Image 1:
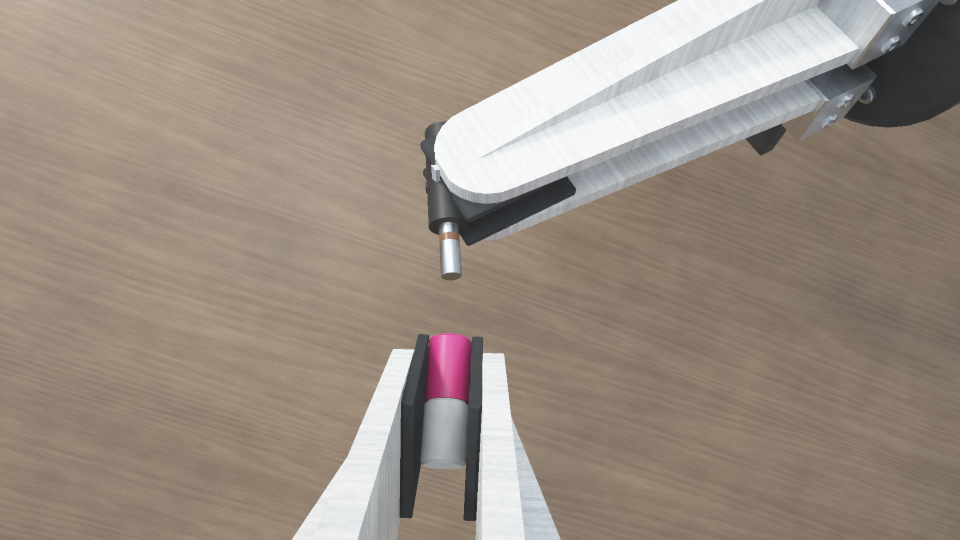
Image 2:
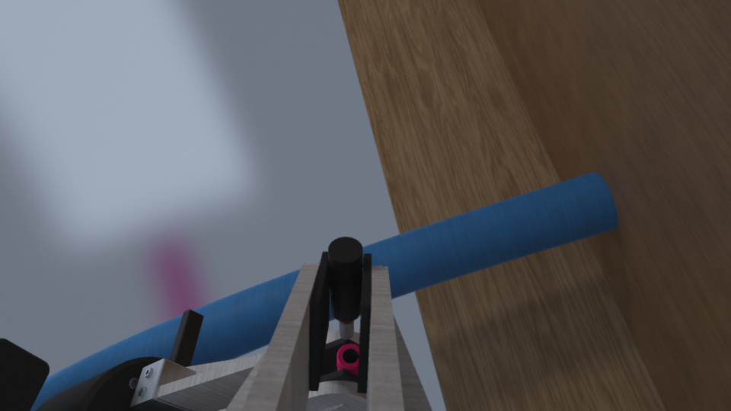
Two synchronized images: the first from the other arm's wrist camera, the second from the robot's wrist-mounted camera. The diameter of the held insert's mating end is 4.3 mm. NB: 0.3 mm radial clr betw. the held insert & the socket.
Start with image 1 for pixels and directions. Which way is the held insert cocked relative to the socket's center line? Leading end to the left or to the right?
Right

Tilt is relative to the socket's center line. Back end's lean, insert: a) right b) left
b

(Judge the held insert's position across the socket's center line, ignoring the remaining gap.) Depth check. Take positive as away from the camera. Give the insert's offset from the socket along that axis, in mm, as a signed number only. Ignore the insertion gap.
-1.2

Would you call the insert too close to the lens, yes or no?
Yes
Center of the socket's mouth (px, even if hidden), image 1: [450, 340]
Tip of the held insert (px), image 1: [451, 276]
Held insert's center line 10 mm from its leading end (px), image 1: [448, 232]
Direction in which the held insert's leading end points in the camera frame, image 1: [0.07, 0.91, -0.41]
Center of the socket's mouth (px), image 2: [350, 355]
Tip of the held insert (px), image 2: [346, 333]
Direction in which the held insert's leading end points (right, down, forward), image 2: [-0.02, 0.74, 0.67]
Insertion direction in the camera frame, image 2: [-0.03, 0.66, 0.75]
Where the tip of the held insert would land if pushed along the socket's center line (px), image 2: [346, 353]
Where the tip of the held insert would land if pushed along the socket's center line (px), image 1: [447, 337]

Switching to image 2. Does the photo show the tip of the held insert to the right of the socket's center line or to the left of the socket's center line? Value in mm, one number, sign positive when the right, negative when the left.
-1.2

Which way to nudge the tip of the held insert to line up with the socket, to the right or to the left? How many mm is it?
1.2 mm right

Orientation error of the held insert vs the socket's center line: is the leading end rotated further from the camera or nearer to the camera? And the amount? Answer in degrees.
6° nearer

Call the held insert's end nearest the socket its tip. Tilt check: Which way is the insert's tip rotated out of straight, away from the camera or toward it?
The tip is rotated 6° toward the camera.
